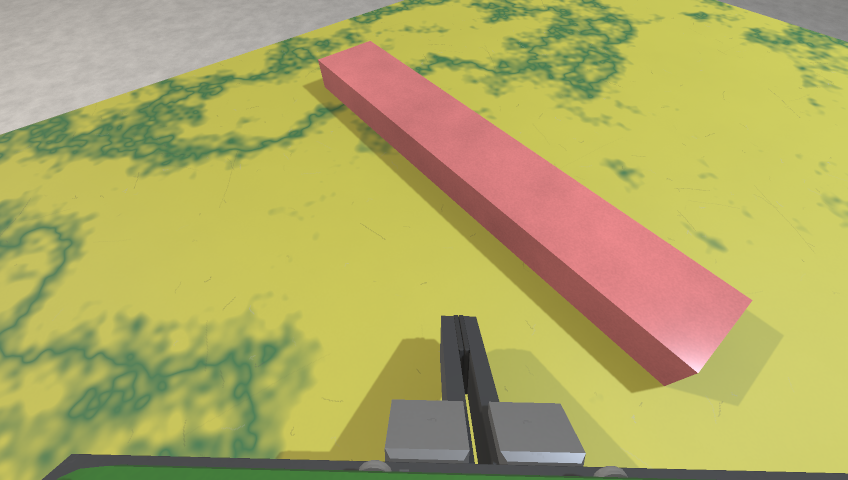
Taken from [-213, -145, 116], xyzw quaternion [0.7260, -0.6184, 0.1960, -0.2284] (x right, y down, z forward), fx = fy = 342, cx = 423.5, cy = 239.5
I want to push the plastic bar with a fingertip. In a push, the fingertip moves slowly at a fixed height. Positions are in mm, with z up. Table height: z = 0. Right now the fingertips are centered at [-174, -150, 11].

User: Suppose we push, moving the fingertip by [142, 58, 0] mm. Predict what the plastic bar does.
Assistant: It slides, and turns clockwise by about 10° (seen from above).

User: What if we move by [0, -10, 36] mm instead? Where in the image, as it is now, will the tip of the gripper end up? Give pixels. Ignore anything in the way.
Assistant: [513, 286]
